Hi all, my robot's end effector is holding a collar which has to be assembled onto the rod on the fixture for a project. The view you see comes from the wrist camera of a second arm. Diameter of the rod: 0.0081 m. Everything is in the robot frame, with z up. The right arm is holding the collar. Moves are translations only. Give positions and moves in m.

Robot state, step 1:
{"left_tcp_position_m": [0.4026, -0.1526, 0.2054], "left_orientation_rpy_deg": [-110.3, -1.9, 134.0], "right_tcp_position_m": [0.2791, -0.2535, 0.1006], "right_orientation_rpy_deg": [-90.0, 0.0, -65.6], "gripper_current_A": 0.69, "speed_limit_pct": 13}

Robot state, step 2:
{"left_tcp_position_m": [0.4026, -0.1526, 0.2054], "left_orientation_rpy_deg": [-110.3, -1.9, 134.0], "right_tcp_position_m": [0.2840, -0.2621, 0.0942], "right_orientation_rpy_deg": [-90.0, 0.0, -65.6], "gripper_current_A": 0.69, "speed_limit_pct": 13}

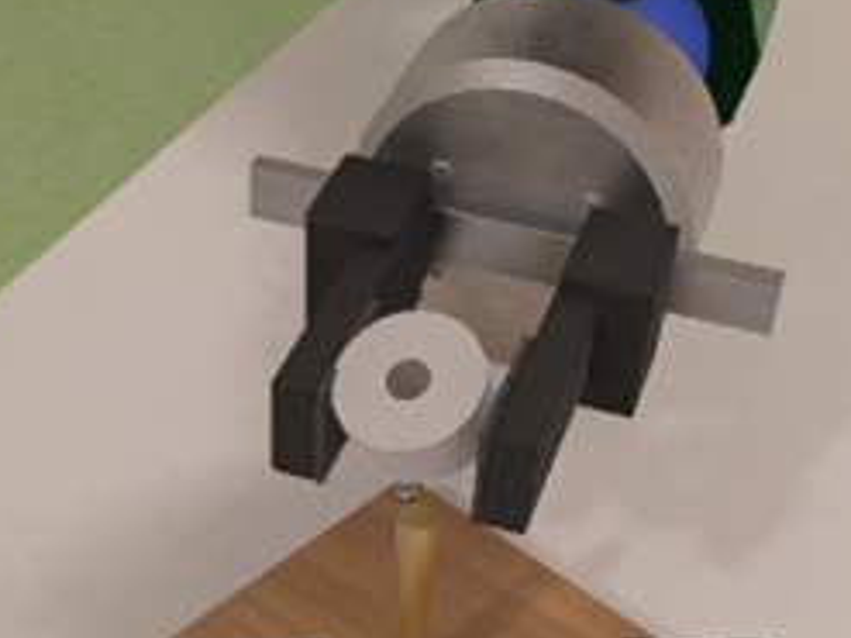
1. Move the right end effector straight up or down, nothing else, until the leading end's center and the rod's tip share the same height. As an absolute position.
[0.2840, -0.2621, 0.0691]
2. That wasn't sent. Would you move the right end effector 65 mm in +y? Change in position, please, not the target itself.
[0.0000, 0.0650, 0.0000]
